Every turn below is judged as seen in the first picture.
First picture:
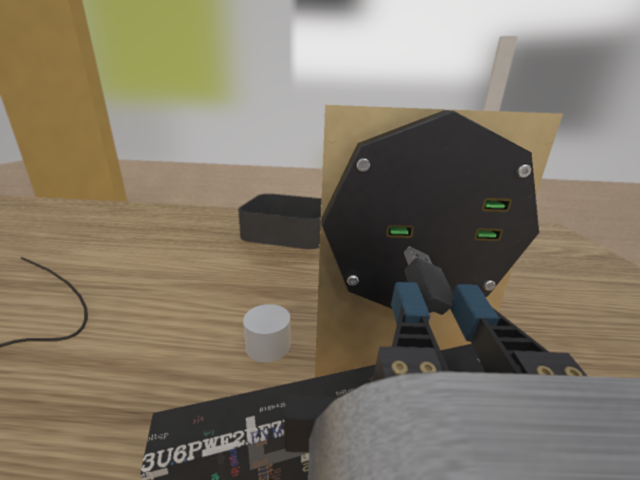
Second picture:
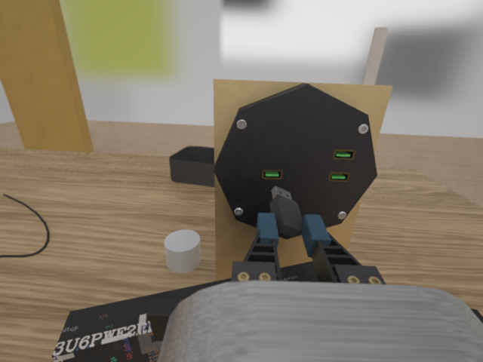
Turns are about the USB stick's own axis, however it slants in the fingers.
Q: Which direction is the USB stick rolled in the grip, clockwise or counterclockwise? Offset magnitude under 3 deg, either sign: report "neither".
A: clockwise
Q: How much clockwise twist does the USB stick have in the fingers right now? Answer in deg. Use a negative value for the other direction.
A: 26.5
